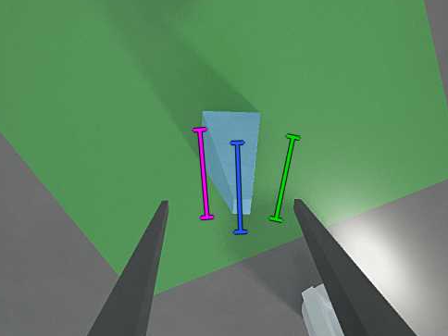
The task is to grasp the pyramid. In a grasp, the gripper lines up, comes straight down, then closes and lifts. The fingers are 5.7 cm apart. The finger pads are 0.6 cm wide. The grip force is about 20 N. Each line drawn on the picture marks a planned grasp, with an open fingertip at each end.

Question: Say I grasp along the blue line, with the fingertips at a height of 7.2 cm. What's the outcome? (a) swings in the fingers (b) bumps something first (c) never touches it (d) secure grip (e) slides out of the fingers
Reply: d
